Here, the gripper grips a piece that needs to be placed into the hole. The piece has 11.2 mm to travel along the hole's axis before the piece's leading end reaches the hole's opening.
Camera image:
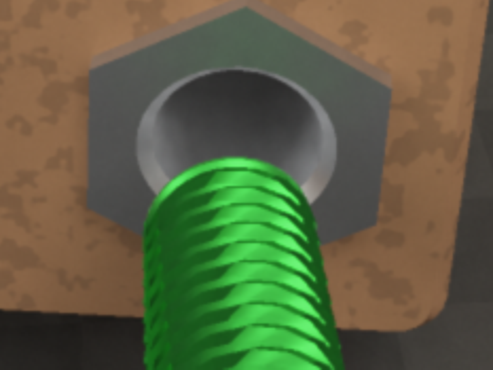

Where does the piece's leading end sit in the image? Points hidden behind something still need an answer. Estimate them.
(228, 227)
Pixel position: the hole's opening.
(236, 149)
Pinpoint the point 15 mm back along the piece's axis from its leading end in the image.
(240, 338)
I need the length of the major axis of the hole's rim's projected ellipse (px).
172 px
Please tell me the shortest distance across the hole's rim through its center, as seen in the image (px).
137 px
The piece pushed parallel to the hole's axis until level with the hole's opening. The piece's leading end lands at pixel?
(236, 146)
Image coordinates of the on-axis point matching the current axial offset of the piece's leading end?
(229, 230)
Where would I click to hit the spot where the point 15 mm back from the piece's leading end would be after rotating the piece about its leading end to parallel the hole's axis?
(216, 354)
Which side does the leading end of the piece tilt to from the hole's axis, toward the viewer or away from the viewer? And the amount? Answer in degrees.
Away, 7°
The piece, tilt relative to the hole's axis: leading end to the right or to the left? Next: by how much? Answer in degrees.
Left, 7°
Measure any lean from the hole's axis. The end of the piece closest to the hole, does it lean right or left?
It leans left.
